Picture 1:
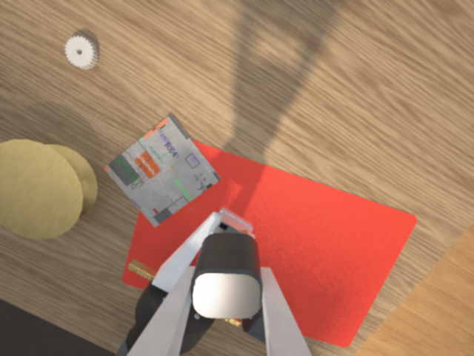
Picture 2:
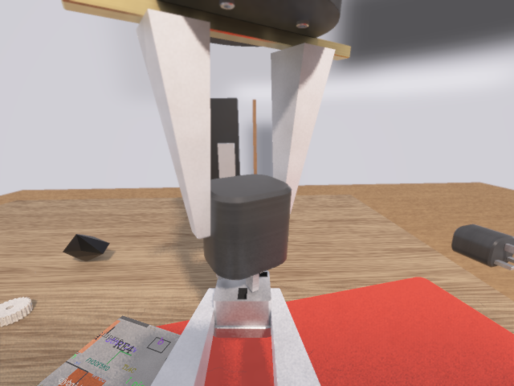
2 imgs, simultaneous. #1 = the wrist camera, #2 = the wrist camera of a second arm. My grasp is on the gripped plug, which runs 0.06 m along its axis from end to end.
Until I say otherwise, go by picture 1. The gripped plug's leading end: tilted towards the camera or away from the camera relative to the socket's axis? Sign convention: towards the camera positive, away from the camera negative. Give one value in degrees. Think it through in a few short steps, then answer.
If it were straight, the gripped plug would be seen about 32° from end-on
It's seen about 33° from end-on
Its tail end leans 33 - 32 = 1° away from the camera, so its leading end points towards the camera
=> +1
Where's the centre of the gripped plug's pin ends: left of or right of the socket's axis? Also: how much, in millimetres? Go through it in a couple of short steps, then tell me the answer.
Leading end at x=230, y=241, socket at x=228, y=240
Gap along the axis ≈ 1.7 mm
Pushed straight in, it lands at x=231, y=240
Its miss has a component of 2.4 px right
Scale that way ≈ 1.15 px/mm
Offset = 2.4 / 1.15 = 2.1 mm
=> 2.1 mm right
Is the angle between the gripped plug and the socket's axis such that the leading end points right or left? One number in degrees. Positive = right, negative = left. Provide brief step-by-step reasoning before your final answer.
Leading end at x=230, y=241
50 mm back along its center line: x=227, y=284
If it were straight, that would be at x=226, y=283
The difference has a component of 1.2 px right
At about 1.55 px/mm, that's 1.2 / 1.55 = 0.8 mm
Its tail end leans asin(0.8 / 50) = 1° that way, so its leading end points left
=> -1
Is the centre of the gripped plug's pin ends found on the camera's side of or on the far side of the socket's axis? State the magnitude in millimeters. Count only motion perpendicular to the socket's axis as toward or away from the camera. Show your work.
Picture 1: leading end at x=230, y=241, socket at x=228, y=240
Picture 2: leading end at x=245, y=279, socket at x=243, y=284
Let g be the gap along the axis, d the offset away from picture 1's camera, and s the offset to the right in picture 1
s ≈ 2.1 mm
In picture 1 it looks -0.1 mm out along the axis: 0.53 g + 0.85 d - 0.01 s = -0.1
In picture 2 it looks 2.5 mm out along the axis: 0.77 g - 0.58 d + 0.24 s = 2.5
Solving: g = 1.7 mm, d = -1.2 mm
=> 1.2 mm to the camera's side
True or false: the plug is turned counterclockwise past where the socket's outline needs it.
True
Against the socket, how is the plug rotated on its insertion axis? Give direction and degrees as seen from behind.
Anticlockwise 32°
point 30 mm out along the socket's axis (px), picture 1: x=225, y=263
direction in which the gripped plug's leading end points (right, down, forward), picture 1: [0.02, -0.29, 0.96]
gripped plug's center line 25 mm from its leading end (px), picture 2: x=245, y=243
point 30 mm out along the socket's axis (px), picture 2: x=242, y=239
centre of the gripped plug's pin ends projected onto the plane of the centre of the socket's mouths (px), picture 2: x=245, y=282
